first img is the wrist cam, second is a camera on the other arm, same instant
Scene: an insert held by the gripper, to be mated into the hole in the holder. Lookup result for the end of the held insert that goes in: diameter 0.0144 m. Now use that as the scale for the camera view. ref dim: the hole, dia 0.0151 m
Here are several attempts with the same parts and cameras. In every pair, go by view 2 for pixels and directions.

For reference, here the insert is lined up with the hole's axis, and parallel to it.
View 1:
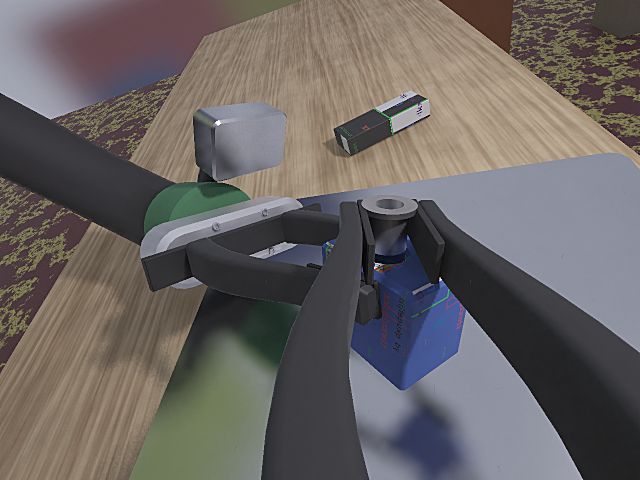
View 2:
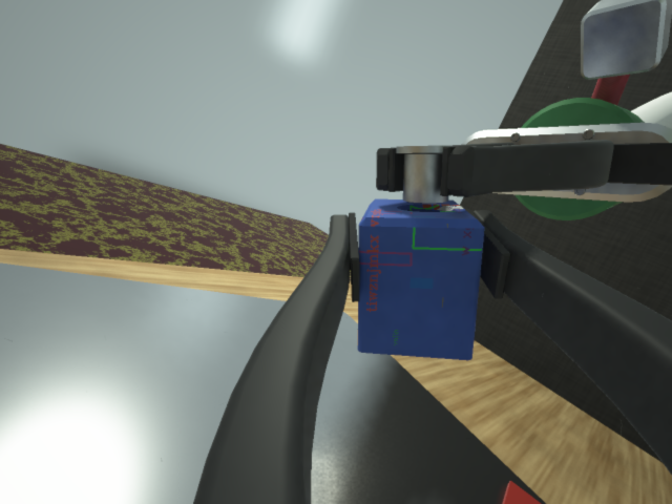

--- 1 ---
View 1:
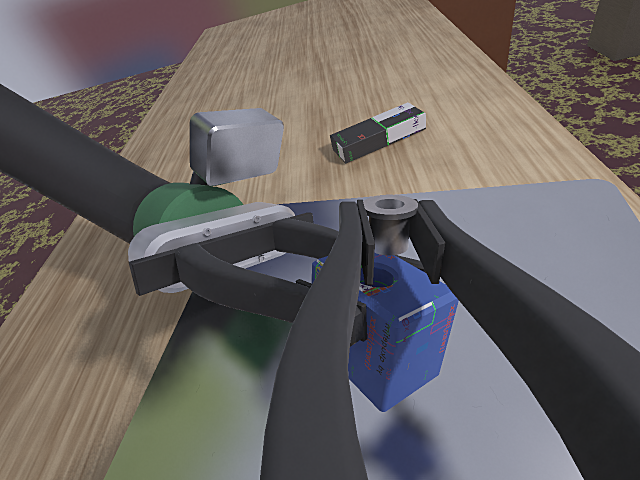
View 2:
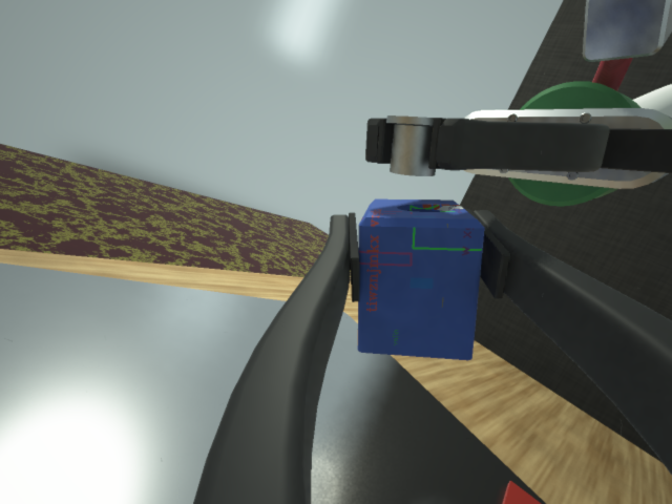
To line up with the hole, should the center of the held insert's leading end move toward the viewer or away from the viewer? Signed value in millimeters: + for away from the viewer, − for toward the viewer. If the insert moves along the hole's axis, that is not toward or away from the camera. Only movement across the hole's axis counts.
-0.4

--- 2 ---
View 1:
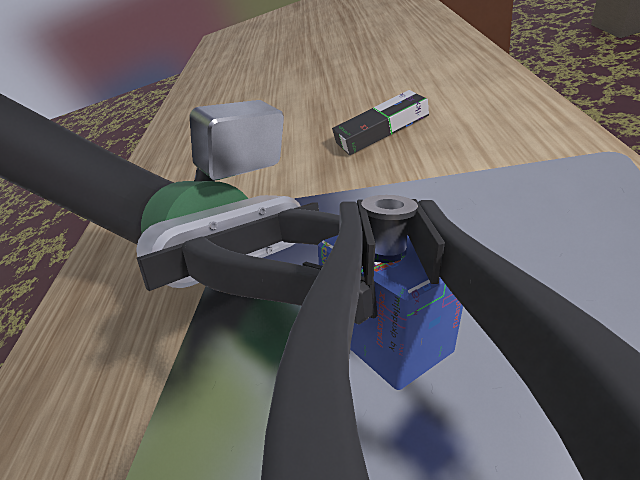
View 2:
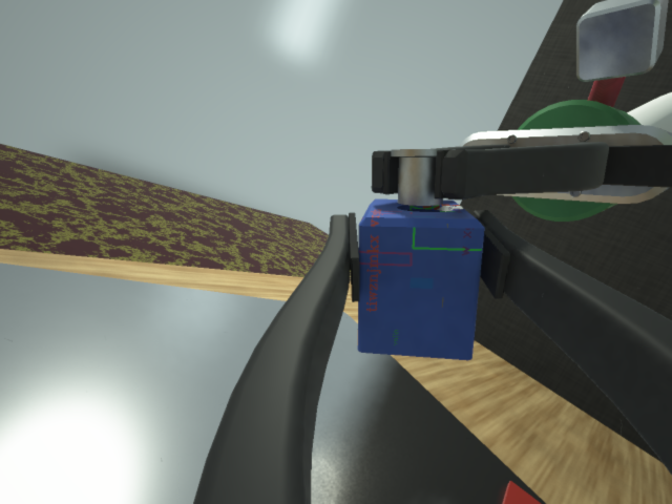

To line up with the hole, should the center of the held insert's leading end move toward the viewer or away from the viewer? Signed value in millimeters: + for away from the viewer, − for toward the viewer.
-0.5

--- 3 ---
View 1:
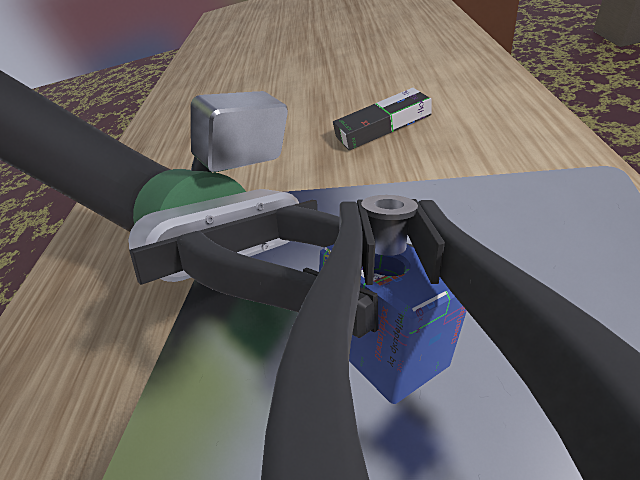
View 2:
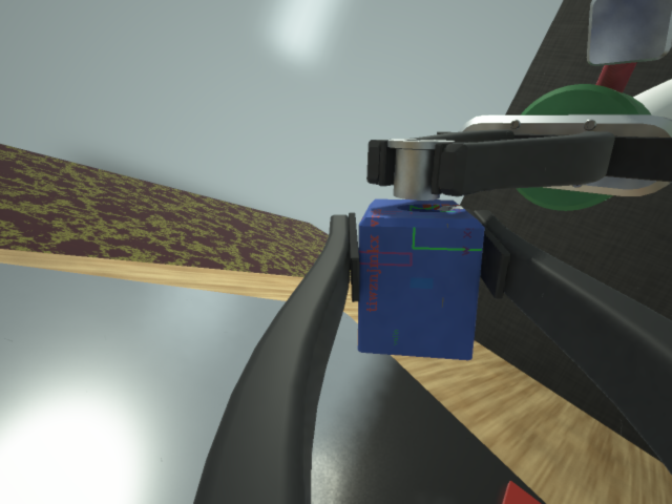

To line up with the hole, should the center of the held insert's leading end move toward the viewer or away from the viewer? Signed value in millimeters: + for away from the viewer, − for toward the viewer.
3.7

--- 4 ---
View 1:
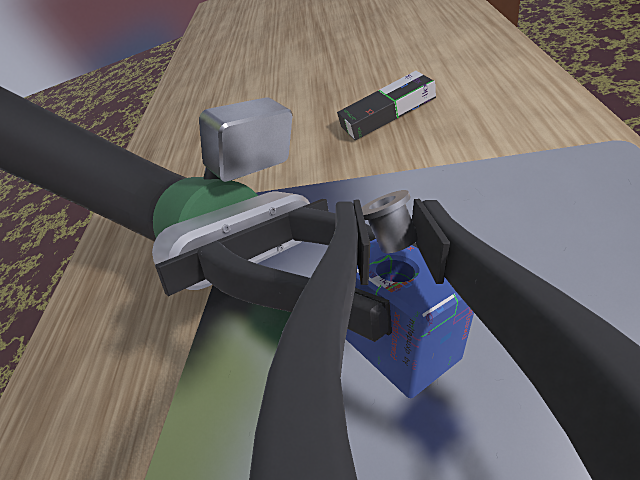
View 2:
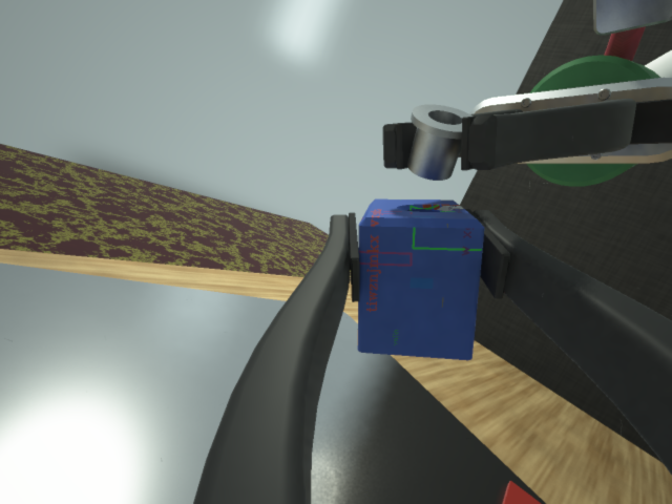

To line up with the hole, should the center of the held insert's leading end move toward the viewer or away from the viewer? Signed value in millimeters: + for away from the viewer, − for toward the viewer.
-1.7
